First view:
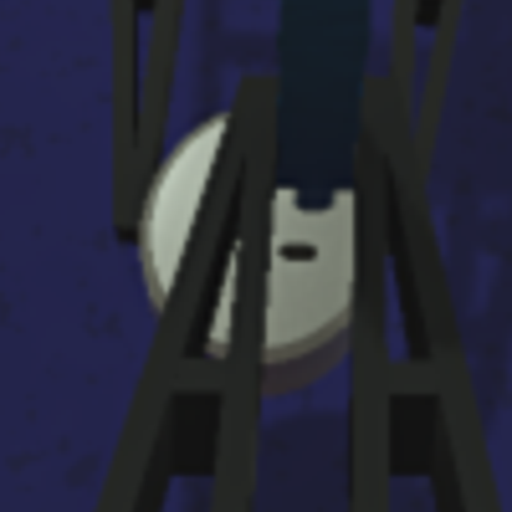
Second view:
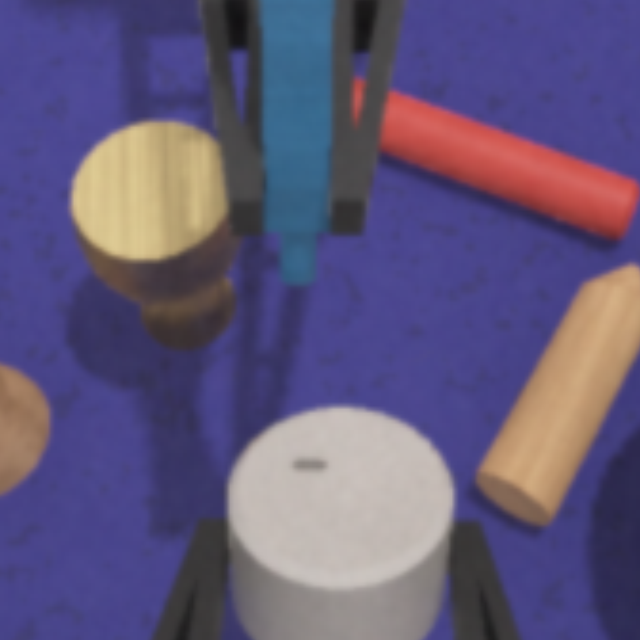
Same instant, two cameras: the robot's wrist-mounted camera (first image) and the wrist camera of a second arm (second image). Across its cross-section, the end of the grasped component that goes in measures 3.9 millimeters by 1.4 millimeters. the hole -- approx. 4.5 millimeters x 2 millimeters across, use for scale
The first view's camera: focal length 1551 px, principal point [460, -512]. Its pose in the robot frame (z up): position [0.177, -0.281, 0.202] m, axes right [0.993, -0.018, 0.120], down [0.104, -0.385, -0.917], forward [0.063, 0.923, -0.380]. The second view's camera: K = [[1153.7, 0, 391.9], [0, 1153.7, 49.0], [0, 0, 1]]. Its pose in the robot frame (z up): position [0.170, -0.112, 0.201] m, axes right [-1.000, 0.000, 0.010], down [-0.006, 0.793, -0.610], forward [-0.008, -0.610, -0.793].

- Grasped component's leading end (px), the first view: [313, 205]
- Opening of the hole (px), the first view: [298, 252]
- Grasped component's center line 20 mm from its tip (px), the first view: [318, 117]
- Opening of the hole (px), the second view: [309, 464]
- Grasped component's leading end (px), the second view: [298, 280]
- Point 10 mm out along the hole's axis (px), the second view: [309, 402]
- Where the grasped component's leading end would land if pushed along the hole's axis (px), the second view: [298, 445]
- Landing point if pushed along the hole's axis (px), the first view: [309, 283]
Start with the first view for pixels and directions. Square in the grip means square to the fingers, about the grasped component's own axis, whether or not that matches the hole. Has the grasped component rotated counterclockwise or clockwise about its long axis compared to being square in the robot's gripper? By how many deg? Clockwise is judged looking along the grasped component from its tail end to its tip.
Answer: Unclear from this view: somewhere between 10° clockwise and 21° counterclockwise. A closer look or another angle would help.
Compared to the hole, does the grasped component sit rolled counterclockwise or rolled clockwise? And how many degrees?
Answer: Unclear from this view: somewhere between 18° clockwise and 14° counterclockwise. A closer look or another angle would help.
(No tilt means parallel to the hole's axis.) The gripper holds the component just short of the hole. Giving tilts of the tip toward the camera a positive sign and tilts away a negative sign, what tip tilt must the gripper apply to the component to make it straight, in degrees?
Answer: -3°
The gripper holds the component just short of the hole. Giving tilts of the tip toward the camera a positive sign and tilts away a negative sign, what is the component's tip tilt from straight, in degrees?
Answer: +3°
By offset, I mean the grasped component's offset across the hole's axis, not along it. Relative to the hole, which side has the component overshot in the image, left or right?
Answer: Right
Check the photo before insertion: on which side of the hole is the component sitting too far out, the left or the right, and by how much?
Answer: The right, 1.4 mm
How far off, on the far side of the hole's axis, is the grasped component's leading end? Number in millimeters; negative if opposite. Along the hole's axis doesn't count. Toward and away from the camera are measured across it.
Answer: -3.1
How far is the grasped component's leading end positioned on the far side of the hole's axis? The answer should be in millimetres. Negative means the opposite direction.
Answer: -3.1
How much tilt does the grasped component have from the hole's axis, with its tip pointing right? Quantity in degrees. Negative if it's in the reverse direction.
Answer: 0
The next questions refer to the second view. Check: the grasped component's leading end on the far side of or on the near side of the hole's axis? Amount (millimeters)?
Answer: 3.1 mm to the far side
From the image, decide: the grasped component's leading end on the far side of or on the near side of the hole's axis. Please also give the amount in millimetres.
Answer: 3.1 mm to the far side
